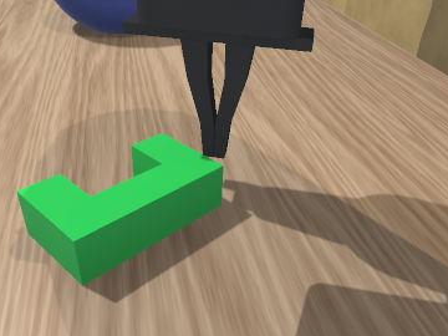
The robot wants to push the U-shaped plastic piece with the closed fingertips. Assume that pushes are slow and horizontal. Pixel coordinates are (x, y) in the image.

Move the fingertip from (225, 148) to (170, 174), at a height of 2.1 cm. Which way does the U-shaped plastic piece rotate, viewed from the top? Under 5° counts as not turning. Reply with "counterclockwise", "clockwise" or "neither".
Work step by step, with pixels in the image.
In the image, it goes mostly left.
The center of mass is at (132, 202). Projected to the push's height, it's at (131, 188).
The push's line passes through the center of mass.
Pushing left, through the center of mass, slides it with almost no turn.
Answer: neither
